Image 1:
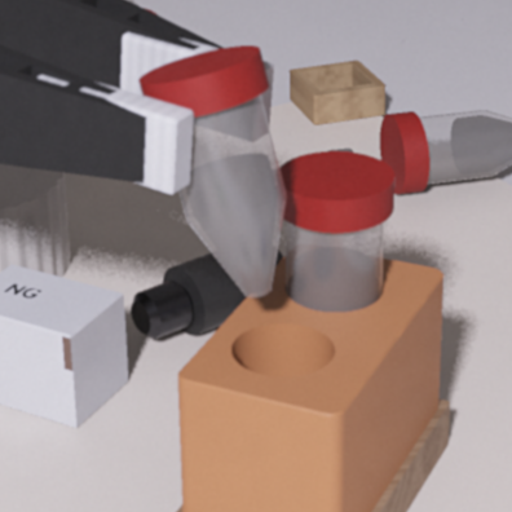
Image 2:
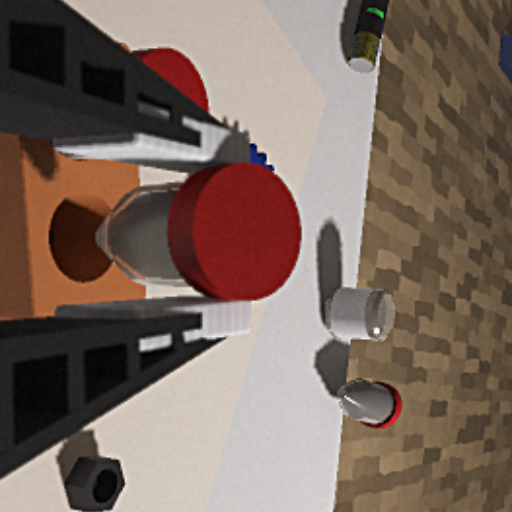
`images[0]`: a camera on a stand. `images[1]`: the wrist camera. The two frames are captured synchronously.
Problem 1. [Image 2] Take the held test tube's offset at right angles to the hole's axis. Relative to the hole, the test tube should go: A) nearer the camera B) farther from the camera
B

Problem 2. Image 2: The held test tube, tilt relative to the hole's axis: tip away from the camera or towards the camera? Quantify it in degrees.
16° away

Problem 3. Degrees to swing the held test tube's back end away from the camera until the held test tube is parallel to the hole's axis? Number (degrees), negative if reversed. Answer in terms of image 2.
16

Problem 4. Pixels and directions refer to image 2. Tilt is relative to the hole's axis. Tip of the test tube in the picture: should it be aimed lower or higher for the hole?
higher
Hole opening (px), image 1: [282, 349]
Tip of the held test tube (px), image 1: [258, 292]
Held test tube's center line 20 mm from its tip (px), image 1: [234, 202]
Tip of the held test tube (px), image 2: [106, 237]
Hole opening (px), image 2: [85, 237]
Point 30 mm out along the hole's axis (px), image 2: [188, 239]
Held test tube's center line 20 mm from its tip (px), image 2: [157, 235]
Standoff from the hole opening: 1.2 cm
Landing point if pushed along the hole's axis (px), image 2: [66, 236]
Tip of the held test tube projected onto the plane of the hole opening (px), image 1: [258, 342]

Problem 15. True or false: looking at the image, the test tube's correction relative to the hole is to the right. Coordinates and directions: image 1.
True

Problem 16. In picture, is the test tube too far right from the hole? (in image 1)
No

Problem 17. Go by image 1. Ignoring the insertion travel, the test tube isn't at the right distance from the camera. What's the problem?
It's too far from the camera.

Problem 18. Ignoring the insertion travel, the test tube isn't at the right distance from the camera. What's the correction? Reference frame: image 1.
Bring it closer to the camera.

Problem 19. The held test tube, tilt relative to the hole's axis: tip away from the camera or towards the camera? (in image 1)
Towards

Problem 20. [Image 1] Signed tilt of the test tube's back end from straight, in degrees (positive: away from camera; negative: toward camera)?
+10°
